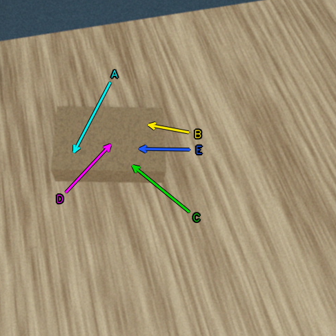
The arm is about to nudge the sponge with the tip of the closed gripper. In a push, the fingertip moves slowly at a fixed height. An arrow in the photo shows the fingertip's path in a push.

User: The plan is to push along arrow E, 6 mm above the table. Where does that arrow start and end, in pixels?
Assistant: From (189, 149) to (140, 148)

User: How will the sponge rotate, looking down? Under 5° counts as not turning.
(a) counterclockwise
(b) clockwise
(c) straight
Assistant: c
